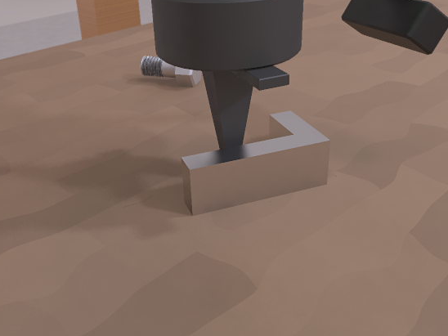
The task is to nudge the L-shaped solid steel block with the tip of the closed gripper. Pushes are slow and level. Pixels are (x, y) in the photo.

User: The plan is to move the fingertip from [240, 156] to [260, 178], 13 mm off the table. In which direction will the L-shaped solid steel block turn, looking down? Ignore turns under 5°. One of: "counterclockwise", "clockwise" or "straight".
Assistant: counterclockwise
